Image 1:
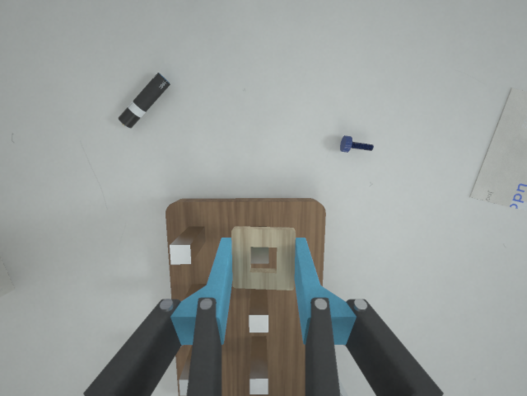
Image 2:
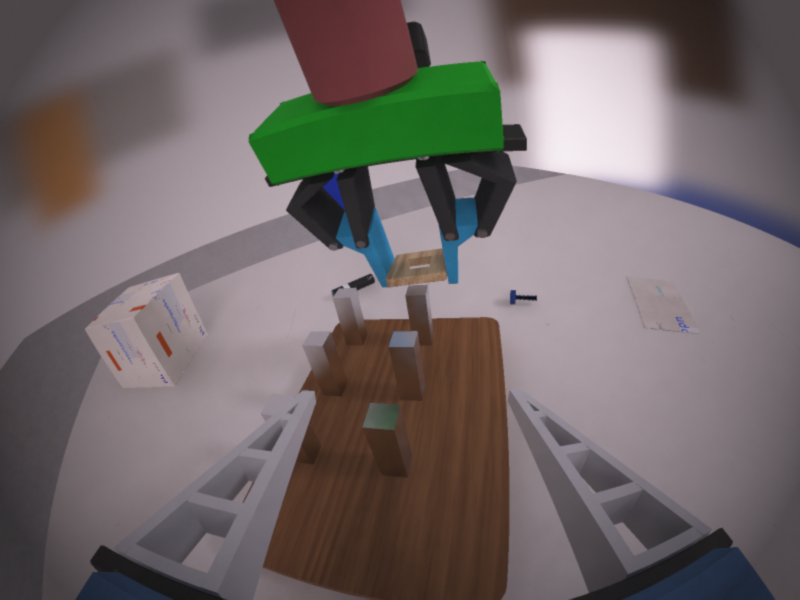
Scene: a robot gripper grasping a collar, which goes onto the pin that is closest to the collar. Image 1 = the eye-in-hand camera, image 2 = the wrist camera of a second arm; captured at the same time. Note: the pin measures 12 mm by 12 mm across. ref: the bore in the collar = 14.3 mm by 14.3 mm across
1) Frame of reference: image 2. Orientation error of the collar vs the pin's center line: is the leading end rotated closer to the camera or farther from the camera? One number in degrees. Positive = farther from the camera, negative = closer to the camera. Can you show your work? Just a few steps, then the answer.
If it were straight, the collar would be seen about 64° from end-on
It's seen about 65° from end-on
Its rear end leans 65 - 64 = 1° farther from the camera, so its leading end points closer to the camera
So: -1

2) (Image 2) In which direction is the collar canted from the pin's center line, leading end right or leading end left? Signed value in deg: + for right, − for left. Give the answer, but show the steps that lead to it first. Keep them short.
Leading end at [420, 270]
10 mm back along its center line: [416, 254]
If it were straight, that would be at [418, 254]
The difference has a component of 1.5 px left
At about 1.76 px/mm, that's 1.5 / 1.76 = 0.9 mm
Its rear end leans asin(0.9 / 10) = 5° that way, so its leading end points right
So: 5

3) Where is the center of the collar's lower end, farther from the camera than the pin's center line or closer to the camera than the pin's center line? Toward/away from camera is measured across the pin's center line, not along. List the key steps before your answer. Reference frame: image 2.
Image 2: leading end at [420, 270], pin at [416, 290]
Image 1: leading end at [263, 256], pin at [258, 254]
Let g be the gap along the axis, d the offset away from image 2's camera, and s the offset to the right in image 2
s ≈ 3.5 mm
In image 2 it looks 11.0 mm out along the axis: 0.87 g + 0.49 d - 0.01 s = 11.0
In image 1 it looks 1.0 mm out along the axis: 0.39 g - 0.9 d - 0.19 s = 1.0
Solving: g = 11.0 mm, d = 2.9 mm
So: Farther
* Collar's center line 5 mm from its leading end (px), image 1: [263, 259]
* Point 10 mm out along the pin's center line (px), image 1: [258, 261]
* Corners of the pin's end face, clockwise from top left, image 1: [248, 244], [268, 244], [268, 263], [248, 263]
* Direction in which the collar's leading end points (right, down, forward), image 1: [0.07, -0.17, 0.98]
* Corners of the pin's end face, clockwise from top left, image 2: [408, 285], [427, 284], [425, 294], [405, 295]
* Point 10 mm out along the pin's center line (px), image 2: [414, 275]
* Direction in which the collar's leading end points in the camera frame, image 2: [0.24, 0.84, 0.49]
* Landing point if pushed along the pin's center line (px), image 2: [422, 286]
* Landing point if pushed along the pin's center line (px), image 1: [263, 248]
